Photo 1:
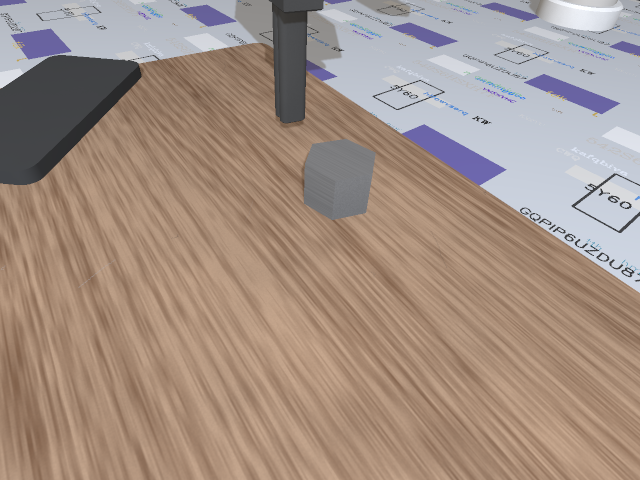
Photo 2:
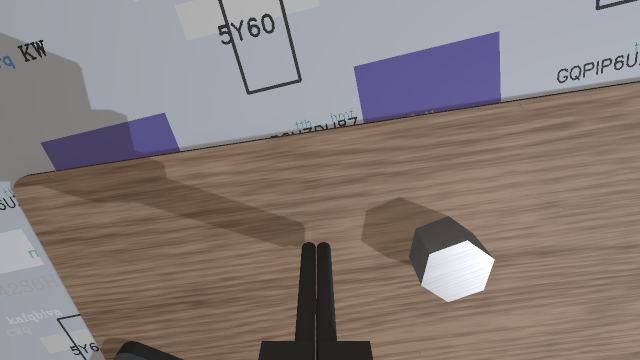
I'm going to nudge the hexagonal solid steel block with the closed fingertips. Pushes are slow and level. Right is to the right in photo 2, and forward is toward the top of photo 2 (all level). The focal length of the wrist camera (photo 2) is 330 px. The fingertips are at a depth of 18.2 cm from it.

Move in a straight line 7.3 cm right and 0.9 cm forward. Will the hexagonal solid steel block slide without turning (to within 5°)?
No.

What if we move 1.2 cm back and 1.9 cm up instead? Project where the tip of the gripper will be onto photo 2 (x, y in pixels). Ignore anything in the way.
[316, 296]

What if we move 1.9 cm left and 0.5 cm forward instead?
[282, 247]

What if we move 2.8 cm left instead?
[265, 254]
